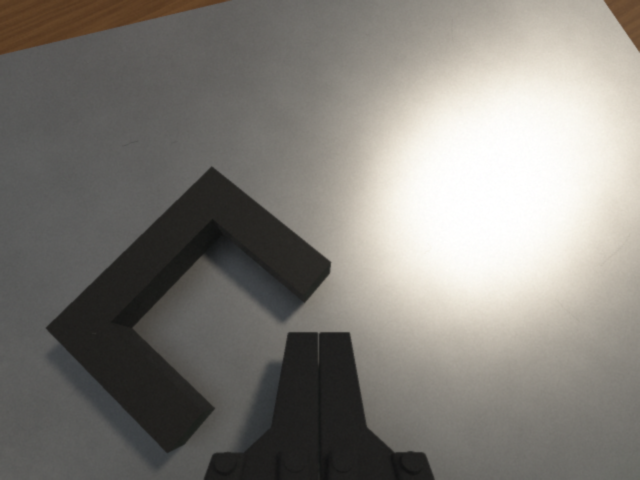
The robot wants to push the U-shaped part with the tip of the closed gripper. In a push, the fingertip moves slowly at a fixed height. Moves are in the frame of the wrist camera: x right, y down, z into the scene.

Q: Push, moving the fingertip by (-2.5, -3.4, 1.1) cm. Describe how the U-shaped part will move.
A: It slides, and turns counterclockwise by about 20° (seen from above).

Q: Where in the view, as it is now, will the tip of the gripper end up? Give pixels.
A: (245, 240)

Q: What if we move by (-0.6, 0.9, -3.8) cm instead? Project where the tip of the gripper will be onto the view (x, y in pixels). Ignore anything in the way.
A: (291, 431)

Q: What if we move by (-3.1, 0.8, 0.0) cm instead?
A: (220, 373)

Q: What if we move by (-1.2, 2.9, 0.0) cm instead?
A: (280, 440)

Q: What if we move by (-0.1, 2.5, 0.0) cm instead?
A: (315, 428)

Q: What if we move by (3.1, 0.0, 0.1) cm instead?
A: (415, 348)
